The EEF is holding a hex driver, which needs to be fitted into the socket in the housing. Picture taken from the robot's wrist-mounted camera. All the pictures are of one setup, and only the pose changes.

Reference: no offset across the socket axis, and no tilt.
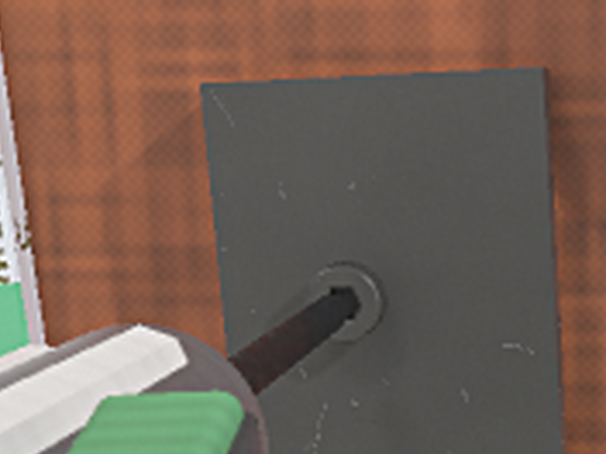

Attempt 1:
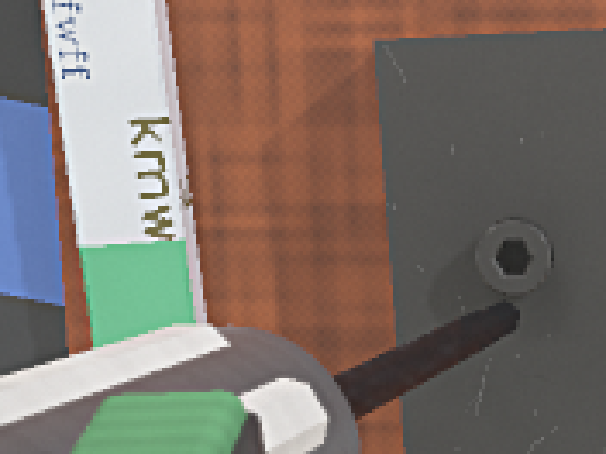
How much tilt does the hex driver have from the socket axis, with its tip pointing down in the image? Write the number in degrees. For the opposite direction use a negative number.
0

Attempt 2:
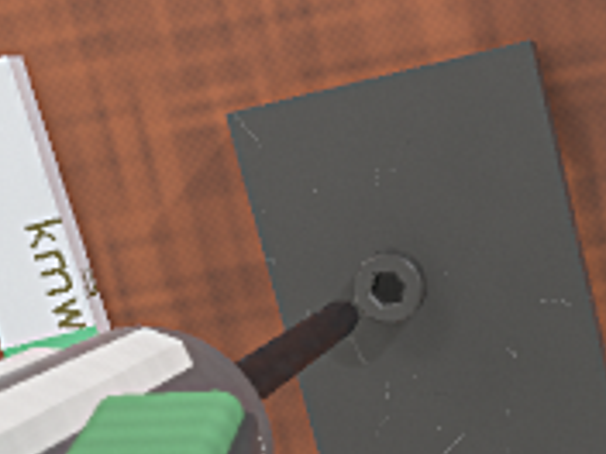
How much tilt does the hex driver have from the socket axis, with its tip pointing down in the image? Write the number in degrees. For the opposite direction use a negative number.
0

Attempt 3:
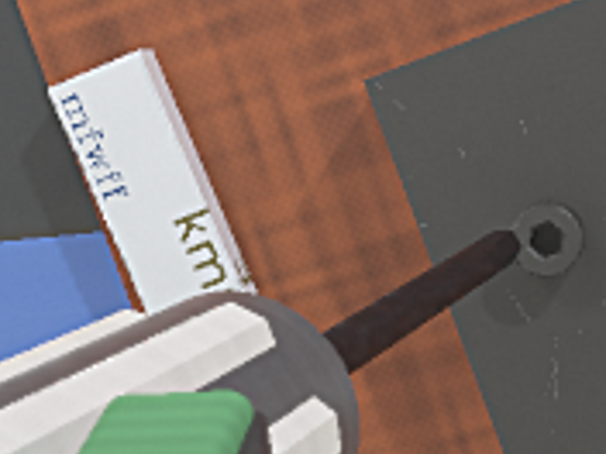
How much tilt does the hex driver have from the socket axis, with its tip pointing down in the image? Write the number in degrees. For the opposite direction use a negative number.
-3

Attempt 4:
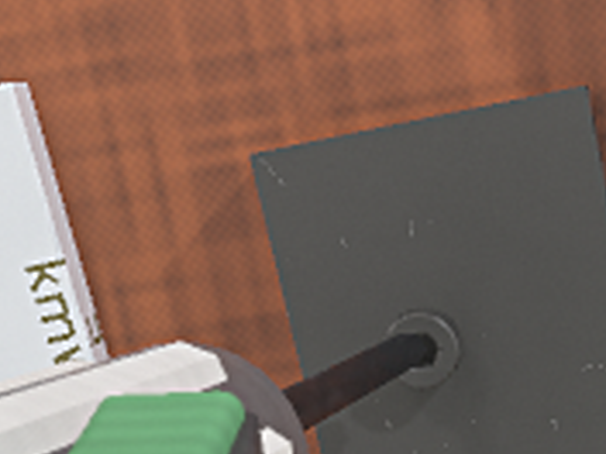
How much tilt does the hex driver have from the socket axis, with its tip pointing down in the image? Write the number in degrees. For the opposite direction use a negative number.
+2

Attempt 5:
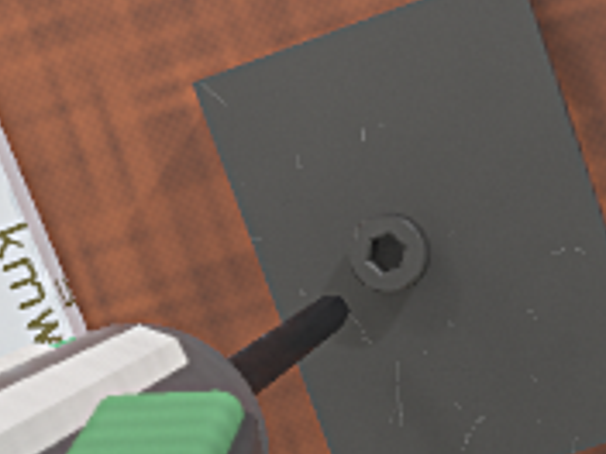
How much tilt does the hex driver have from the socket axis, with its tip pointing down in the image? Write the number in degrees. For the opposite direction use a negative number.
-3

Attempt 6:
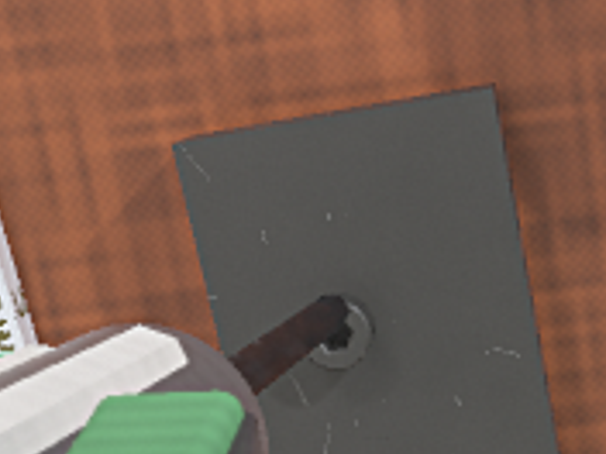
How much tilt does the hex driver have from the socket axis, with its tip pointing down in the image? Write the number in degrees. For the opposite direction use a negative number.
+3

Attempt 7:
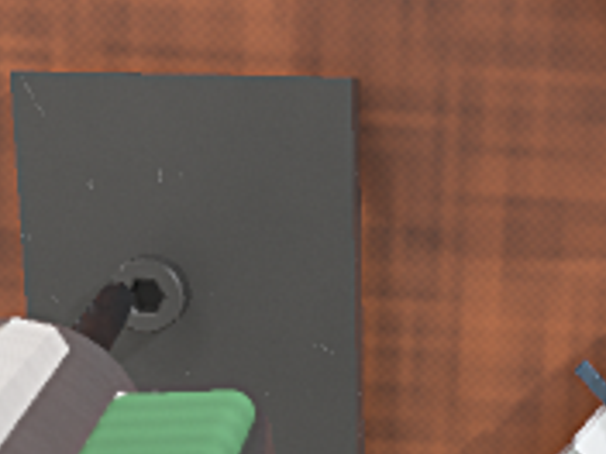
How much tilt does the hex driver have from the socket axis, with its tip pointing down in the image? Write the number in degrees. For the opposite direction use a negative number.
-1
